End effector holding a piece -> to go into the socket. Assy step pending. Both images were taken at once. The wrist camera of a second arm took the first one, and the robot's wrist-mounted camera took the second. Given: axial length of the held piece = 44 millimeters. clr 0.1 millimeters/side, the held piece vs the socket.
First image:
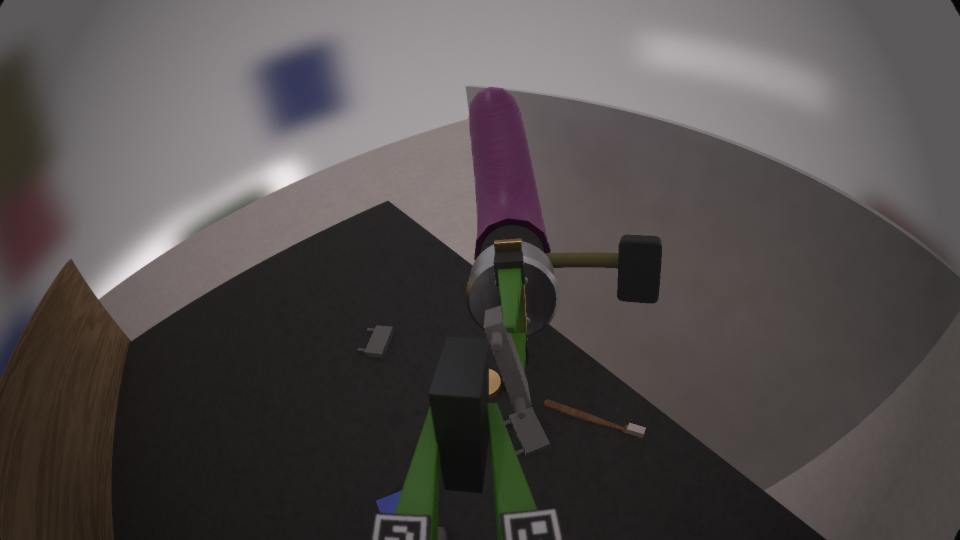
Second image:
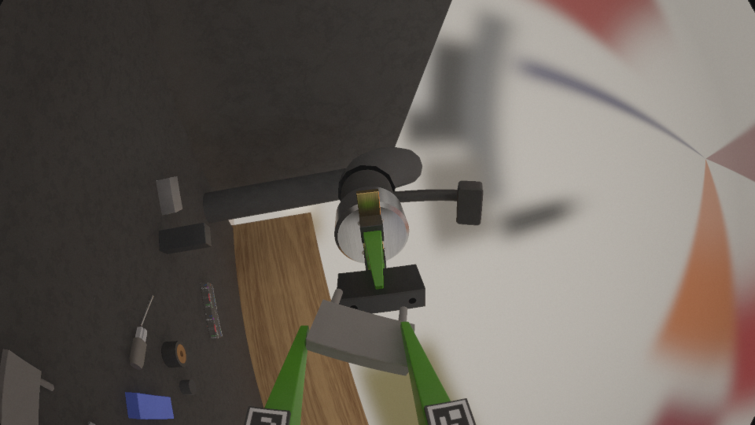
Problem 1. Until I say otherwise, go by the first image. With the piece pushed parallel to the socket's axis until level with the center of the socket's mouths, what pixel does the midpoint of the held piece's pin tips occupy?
(508, 404)
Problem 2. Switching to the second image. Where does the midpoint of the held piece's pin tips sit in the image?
(371, 300)
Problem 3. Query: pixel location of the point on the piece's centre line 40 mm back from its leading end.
(358, 354)
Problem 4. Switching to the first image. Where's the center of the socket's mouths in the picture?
(469, 391)
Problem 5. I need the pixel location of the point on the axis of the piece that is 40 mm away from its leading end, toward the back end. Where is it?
(507, 350)
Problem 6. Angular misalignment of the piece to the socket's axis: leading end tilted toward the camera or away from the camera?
Toward
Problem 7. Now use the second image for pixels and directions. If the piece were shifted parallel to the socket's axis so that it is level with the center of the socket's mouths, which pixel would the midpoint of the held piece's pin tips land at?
(370, 286)
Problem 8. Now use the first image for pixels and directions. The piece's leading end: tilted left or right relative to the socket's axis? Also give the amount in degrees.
Right, 2 deg
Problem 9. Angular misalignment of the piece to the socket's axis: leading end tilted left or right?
Right
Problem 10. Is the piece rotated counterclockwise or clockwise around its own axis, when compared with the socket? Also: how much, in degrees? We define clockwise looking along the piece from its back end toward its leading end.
Clockwise, 19 deg
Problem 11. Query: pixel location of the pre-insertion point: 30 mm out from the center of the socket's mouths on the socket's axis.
(477, 351)
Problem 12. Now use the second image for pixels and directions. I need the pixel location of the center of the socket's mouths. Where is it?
(383, 304)
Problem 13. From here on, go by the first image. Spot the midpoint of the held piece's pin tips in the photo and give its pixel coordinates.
(510, 383)
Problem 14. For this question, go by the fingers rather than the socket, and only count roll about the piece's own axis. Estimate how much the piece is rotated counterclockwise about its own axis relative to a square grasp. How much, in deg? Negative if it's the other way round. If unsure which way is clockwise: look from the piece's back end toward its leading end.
-13
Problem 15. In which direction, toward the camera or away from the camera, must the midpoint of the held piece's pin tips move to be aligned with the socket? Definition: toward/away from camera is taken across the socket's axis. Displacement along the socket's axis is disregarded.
Toward
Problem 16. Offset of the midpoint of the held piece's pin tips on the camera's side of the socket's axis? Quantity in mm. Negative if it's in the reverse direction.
-5.6
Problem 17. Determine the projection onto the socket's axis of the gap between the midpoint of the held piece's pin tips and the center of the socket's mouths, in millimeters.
14.3 mm
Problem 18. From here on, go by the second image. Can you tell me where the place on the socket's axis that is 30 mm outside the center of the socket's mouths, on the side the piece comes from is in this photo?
(387, 336)
